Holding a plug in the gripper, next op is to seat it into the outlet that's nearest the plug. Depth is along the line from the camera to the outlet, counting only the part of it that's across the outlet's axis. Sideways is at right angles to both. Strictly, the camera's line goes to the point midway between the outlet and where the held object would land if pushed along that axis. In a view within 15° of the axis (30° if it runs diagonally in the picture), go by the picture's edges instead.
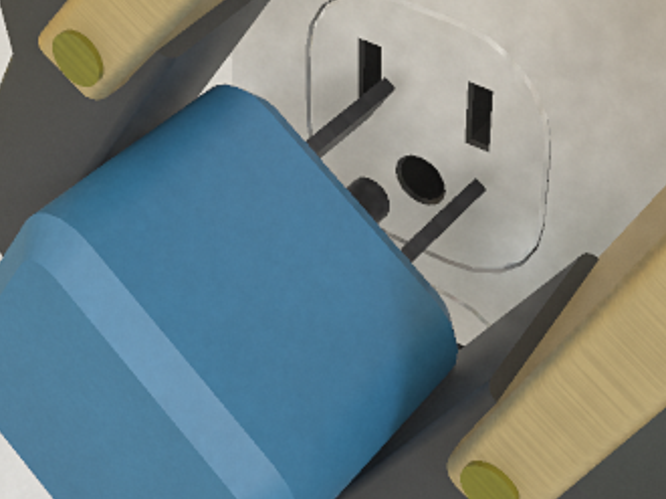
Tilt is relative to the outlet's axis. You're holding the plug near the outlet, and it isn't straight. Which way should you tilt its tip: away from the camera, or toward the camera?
away
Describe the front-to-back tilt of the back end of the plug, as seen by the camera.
Leaning away from the camera
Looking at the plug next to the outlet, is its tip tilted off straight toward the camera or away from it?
Its tip is tilted off toward the camera.
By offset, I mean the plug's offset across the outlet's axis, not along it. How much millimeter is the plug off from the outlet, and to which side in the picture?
0.7 mm to the right
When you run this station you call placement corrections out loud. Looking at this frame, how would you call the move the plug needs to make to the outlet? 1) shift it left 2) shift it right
1
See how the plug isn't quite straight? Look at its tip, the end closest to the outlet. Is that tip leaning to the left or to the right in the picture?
Right
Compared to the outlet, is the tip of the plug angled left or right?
Right.
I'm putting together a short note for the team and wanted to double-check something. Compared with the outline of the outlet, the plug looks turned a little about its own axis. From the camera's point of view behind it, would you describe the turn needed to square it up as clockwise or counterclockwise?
Counterclockwise
